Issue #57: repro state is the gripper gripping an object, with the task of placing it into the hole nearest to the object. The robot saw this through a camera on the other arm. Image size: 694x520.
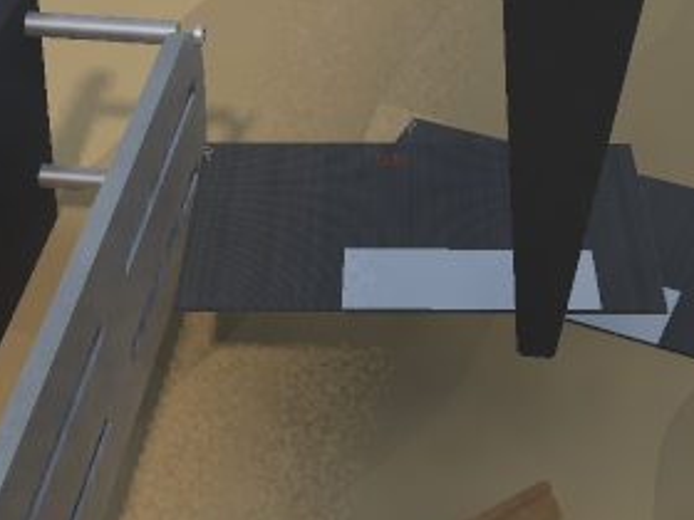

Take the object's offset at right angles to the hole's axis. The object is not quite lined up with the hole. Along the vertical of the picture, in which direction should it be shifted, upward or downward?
Downward
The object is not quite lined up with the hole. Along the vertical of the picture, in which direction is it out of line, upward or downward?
Upward
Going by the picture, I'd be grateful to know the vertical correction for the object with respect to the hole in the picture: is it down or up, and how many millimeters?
Down, 6.1 mm
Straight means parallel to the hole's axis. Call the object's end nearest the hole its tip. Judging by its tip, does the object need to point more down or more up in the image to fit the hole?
up
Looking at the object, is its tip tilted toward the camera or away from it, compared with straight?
toward
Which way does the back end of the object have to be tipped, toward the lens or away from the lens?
Toward the lens
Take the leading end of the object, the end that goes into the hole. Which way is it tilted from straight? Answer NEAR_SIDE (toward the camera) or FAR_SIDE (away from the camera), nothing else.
NEAR_SIDE
